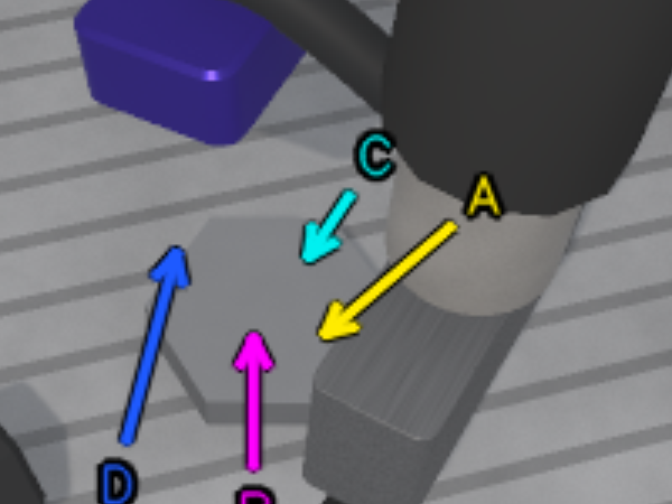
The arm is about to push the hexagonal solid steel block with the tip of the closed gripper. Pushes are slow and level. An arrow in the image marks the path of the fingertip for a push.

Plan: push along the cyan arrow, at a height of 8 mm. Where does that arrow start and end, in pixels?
From [349, 195] to [308, 257]

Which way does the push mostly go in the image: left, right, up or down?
down

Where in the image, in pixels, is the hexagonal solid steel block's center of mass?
[271, 319]

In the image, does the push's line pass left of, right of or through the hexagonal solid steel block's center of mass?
Through it

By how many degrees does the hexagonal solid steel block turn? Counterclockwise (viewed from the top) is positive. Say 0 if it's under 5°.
0
